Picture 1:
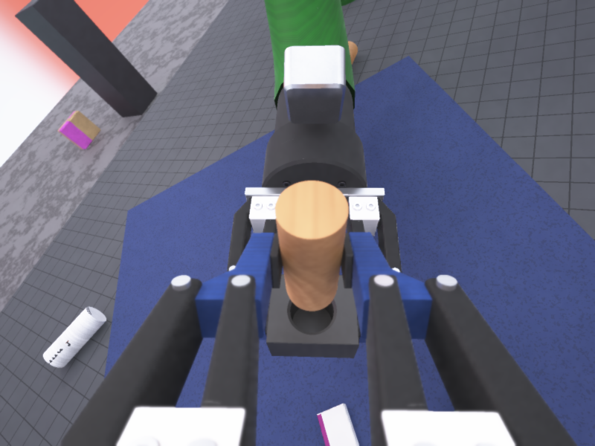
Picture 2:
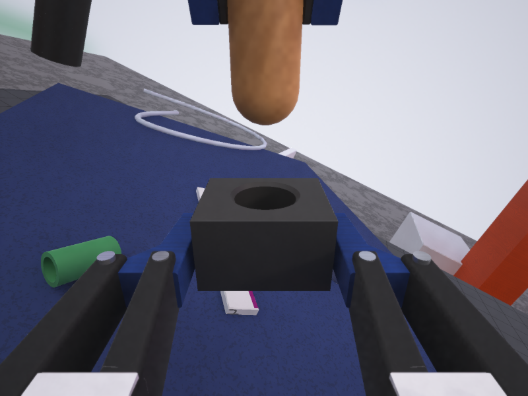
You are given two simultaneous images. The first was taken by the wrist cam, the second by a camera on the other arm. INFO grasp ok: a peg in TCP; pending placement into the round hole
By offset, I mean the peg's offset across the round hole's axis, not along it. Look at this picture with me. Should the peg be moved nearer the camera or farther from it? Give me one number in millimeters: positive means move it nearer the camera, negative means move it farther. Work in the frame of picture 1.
-1.9 mm

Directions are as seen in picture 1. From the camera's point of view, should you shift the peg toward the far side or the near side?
The far side

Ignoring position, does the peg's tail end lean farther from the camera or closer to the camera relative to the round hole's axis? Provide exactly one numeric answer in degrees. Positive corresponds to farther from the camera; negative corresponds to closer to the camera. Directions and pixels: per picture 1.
1
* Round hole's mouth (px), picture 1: (311, 309)
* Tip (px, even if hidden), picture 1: (311, 294)
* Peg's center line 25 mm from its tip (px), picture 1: (311, 266)
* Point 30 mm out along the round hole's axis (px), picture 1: (311, 283)
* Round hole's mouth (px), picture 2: (265, 194)
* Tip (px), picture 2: (265, 124)
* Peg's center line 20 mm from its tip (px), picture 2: (265, 52)
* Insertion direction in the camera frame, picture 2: [0.00, 0.91, 0.41]
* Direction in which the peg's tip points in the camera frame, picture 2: [0.00, 0.91, 0.42]
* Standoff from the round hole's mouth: 23.0 mm
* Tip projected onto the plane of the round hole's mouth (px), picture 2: (265, 192)
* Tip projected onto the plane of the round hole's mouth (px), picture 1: (311, 313)

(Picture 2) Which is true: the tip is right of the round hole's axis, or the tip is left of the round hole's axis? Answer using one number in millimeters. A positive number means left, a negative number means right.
0.0
